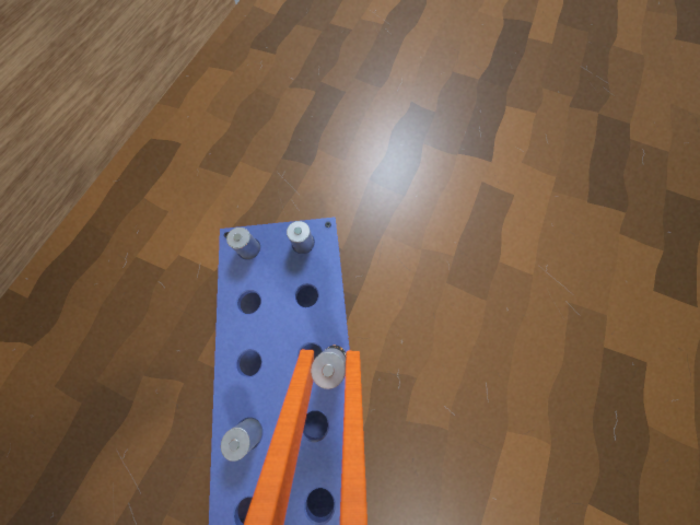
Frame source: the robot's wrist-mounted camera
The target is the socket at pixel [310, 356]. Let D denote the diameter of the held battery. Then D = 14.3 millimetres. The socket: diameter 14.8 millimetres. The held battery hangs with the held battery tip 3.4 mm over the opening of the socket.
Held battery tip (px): (334, 357)
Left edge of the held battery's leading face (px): (322, 357)
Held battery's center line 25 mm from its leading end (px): (331, 362)
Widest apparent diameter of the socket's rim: 26 px
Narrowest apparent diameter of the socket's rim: 24 px
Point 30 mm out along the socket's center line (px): (301, 357)
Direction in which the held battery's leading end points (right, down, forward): [0.00, 0.23, 0.97]

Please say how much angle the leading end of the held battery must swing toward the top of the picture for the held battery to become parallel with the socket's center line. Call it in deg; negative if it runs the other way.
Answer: -5

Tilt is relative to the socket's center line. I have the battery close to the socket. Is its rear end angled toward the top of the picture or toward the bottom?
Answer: Bottom
